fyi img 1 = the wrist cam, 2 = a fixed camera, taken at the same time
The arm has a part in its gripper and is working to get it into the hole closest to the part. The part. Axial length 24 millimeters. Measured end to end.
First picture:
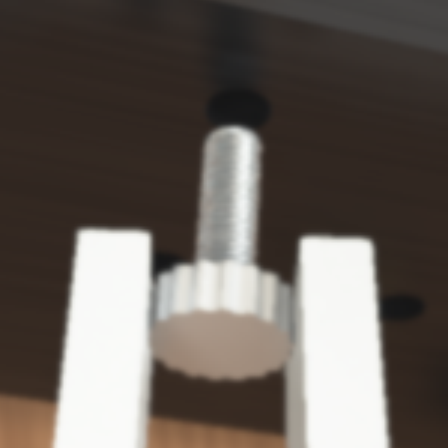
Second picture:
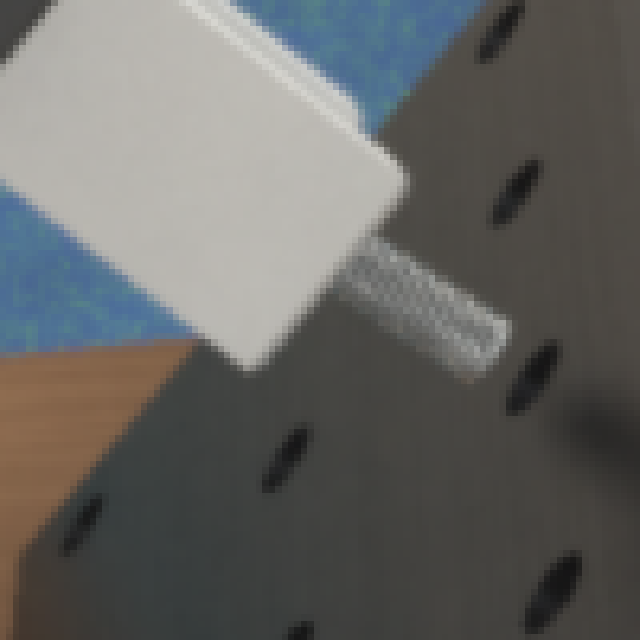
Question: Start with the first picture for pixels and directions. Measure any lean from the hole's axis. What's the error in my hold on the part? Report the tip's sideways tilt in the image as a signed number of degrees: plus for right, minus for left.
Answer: 2°
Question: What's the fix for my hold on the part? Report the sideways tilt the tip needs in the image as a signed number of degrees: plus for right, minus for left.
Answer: -2°
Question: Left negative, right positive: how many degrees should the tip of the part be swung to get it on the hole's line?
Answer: -2°
